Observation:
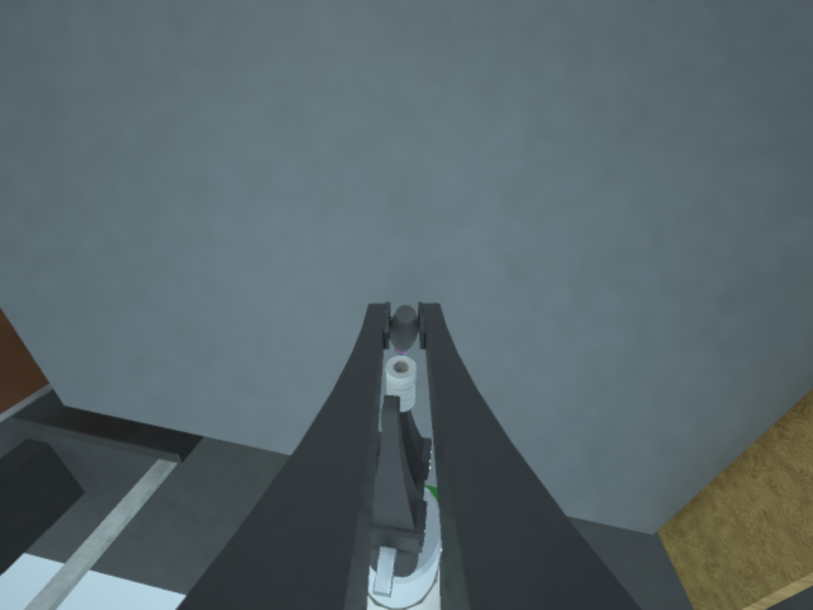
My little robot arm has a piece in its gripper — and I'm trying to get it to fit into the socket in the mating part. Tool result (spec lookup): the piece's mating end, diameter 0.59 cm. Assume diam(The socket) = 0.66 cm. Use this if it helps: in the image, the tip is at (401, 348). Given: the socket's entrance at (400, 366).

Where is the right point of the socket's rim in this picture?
(408, 366)

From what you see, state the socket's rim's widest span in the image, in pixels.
16 px

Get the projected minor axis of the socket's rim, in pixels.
12 px

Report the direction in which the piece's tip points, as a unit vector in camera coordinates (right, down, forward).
[-0.05, 0.42, 0.90]

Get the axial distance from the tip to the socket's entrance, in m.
0.0078 m

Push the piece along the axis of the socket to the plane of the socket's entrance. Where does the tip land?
(401, 361)

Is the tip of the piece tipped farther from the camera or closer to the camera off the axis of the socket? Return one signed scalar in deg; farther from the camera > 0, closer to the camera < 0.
28

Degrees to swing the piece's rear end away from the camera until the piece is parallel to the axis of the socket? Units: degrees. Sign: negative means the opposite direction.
28

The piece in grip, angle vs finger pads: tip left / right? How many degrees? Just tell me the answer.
left, 3°

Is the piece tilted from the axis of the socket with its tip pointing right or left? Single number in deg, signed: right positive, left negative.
-2

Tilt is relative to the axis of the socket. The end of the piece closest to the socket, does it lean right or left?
It leans left.

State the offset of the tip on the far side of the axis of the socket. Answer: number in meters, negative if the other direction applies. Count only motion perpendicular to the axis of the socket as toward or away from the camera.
0.0028

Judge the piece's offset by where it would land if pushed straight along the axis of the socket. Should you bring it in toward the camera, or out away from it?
In toward the camera

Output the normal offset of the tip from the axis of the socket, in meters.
0.0028 m
